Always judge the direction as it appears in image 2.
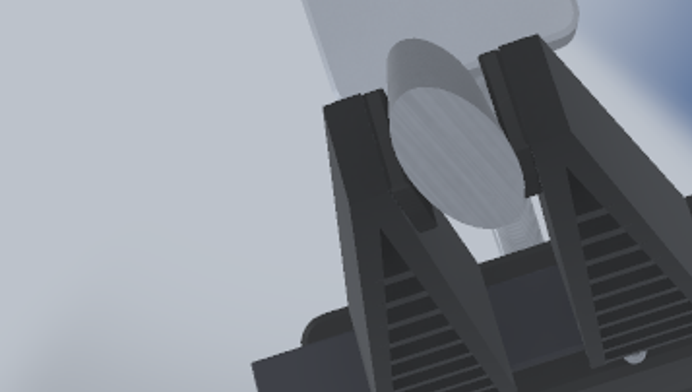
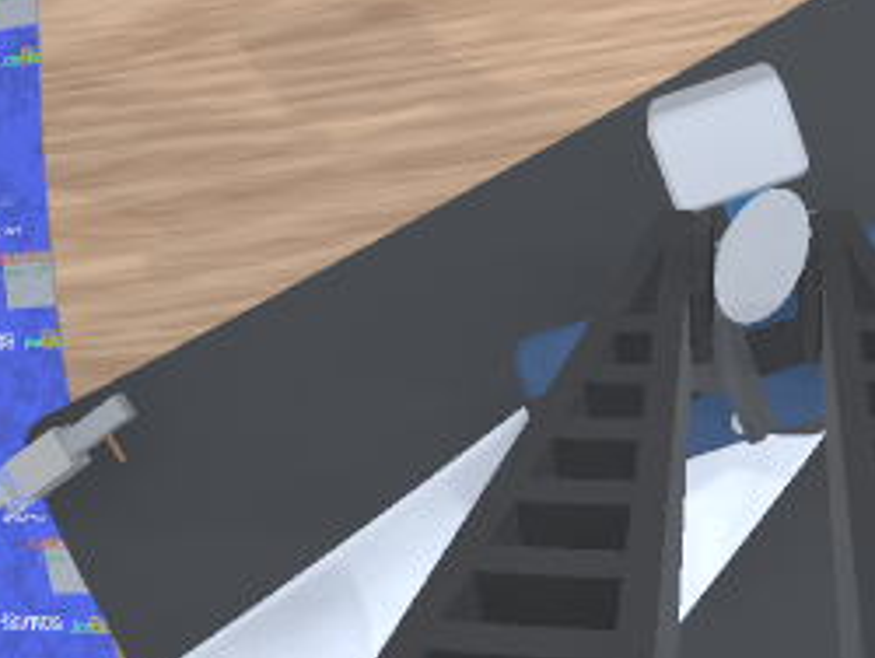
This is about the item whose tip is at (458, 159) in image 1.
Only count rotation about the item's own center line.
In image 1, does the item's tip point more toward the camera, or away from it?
Toward

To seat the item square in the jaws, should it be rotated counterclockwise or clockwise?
Counterclockwise

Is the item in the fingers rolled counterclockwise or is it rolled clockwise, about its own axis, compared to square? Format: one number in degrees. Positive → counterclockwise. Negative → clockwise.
-22
